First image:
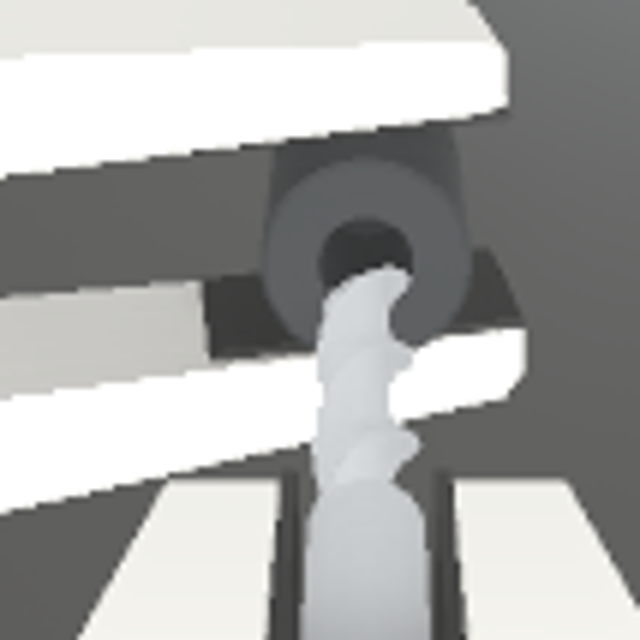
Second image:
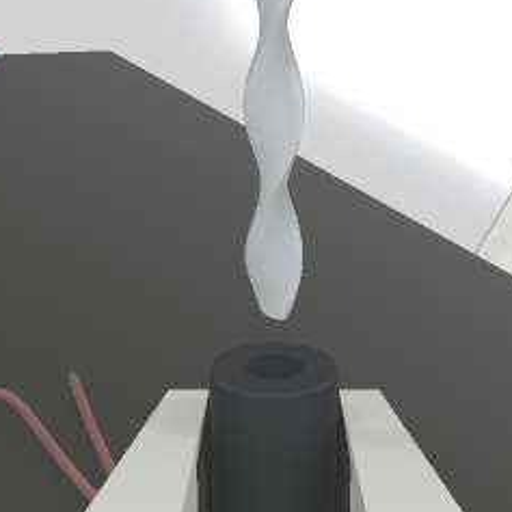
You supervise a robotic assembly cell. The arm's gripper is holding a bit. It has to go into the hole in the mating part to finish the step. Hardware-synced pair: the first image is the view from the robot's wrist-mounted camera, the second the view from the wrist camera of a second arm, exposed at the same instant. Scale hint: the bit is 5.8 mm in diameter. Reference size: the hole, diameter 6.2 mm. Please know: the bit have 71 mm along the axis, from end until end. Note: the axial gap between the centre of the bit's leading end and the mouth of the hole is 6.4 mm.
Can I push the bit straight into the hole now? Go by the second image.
Yes. It's lined up and straight, so push it straight in.
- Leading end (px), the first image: (366, 294)
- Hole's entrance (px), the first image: (366, 264)
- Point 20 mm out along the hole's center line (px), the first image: (366, 363)
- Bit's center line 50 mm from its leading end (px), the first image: (366, 616)
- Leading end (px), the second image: (273, 309)
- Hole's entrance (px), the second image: (273, 366)
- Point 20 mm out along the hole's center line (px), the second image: (273, 178)
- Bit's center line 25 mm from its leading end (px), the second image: (273, 54)
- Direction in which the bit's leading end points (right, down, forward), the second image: [0.00, 0.90, 0.43]
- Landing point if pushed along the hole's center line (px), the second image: (273, 366)
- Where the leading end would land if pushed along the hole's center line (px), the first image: (366, 264)
